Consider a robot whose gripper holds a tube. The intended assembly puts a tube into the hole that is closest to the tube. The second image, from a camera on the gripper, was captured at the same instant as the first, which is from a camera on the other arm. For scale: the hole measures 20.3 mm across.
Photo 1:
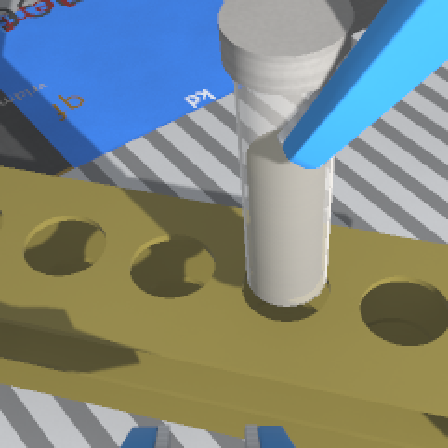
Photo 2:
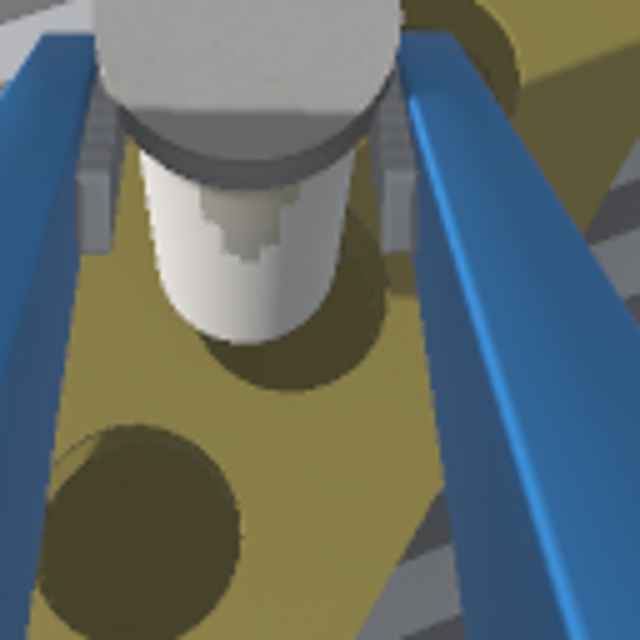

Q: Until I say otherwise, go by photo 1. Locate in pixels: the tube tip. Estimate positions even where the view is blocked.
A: (286, 277)
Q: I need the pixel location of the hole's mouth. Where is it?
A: (285, 287)
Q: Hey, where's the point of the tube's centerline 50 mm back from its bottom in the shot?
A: (286, 85)
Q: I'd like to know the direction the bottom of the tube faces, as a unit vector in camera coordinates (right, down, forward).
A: [0.06, 0.56, 0.82]
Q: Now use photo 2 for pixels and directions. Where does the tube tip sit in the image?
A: (247, 254)
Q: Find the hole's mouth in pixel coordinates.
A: (289, 288)
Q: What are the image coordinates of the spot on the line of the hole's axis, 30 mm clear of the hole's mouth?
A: (305, 219)
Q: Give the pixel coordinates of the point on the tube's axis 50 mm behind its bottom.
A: (247, 77)
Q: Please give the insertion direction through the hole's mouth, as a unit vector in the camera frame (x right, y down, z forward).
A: [-0.06, 0.41, 0.91]
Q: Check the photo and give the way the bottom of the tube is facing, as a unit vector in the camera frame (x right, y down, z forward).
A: [-0.03, 0.45, 0.89]
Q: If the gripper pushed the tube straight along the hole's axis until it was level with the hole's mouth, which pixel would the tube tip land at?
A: (244, 273)
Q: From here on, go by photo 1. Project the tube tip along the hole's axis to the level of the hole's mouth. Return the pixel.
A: (285, 302)
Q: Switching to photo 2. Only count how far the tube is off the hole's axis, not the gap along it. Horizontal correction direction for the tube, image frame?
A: right
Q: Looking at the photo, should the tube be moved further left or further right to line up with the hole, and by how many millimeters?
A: Further right, 4.5 mm
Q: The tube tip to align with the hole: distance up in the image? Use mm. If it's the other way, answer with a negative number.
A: -1.5
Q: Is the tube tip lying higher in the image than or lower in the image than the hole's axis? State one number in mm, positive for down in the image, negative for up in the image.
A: -1.5
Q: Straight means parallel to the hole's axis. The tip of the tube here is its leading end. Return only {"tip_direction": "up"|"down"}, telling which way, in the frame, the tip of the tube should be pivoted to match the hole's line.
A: {"tip_direction": "up"}
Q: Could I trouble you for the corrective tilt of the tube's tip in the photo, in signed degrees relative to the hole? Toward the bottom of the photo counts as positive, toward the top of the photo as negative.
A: -3°
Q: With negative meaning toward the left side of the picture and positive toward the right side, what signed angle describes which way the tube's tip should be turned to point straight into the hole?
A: -2°
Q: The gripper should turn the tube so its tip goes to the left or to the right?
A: So the tip goes to the left.
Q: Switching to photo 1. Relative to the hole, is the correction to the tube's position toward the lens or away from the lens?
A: Away from the lens
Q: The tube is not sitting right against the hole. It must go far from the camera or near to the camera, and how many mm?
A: Far from the camera, by 4.7 mm.
